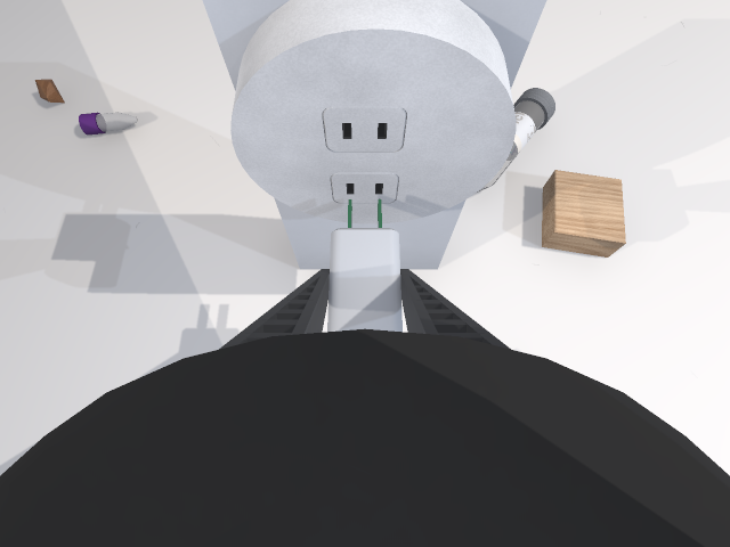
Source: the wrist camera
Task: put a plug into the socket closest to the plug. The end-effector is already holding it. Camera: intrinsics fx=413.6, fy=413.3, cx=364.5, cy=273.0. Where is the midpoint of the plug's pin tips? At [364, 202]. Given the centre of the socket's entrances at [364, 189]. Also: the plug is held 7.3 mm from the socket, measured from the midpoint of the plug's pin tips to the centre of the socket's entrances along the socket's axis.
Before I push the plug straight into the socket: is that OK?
Yes. It's lined up and straight, so push it straight in.
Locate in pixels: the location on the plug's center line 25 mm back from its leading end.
[364, 254]
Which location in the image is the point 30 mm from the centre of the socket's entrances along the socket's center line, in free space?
[364, 250]
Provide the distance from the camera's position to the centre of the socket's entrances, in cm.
18.7 cm
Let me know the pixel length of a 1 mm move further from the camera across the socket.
1.3
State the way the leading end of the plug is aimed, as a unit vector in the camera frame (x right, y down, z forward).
[0.00, -0.92, 0.39]
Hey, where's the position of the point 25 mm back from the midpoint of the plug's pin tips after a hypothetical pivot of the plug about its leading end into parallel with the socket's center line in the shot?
[364, 254]
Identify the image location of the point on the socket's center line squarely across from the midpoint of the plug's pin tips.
[364, 203]
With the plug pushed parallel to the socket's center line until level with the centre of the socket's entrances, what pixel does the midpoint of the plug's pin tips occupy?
[364, 188]
